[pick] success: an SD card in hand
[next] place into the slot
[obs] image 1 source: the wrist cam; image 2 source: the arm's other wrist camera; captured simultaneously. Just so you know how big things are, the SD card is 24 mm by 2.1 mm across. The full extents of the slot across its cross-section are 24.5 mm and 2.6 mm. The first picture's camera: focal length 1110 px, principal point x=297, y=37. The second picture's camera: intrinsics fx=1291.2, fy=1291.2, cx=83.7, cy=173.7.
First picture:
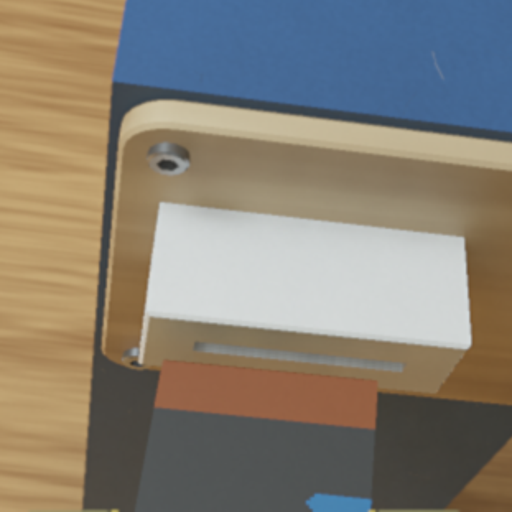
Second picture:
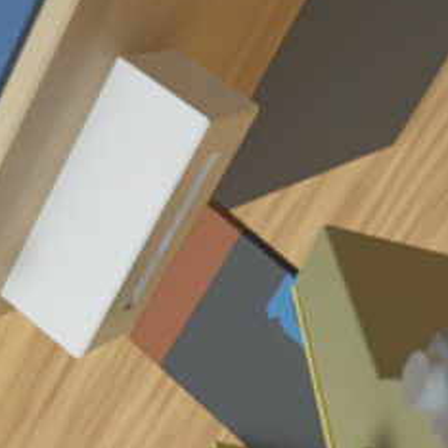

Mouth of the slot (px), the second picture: x=169, y=234
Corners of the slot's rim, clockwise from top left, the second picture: x=209, y=155, x=218, y=152, x=132, y=308, x=122, y=312
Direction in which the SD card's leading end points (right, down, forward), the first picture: [0.10, -0.77, 0.63]
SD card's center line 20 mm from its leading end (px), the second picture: x=292, y=378
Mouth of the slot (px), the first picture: x=300, y=356
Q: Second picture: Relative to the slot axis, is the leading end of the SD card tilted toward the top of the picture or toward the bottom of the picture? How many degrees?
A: Up, 4°
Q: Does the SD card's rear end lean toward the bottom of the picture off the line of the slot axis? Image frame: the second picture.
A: Yes
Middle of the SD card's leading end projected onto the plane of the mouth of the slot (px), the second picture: x=153, y=258
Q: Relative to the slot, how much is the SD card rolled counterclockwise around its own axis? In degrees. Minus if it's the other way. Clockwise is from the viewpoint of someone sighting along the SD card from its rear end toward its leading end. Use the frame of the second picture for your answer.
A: +10
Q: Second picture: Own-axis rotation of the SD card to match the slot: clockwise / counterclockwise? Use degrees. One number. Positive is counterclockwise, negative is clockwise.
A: -10
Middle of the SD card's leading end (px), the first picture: x=270, y=373
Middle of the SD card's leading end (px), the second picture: x=169, y=271
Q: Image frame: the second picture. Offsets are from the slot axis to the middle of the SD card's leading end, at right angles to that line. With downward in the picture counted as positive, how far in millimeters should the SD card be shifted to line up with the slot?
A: -3.6 mm
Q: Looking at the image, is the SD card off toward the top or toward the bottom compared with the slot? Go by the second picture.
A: It's off toward the bottom of the image.
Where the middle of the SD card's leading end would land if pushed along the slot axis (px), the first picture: x=271, y=350
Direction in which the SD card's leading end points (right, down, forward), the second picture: [-0.71, -0.62, 0.34]
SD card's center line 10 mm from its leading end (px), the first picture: x=259, y=463
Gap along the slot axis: 2.6 mm
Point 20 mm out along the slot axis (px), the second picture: x=298, y=332
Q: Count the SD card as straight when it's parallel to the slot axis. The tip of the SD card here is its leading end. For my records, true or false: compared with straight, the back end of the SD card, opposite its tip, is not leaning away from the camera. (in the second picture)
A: False
